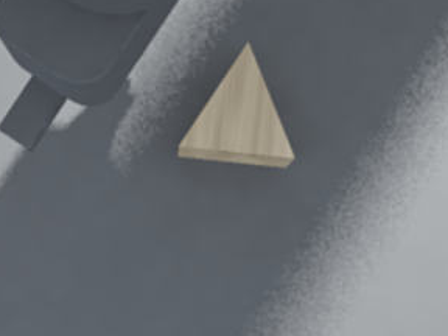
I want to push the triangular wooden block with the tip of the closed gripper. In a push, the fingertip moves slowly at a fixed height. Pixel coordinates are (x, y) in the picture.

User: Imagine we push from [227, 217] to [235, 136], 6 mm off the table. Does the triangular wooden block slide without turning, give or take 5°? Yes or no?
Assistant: Yes
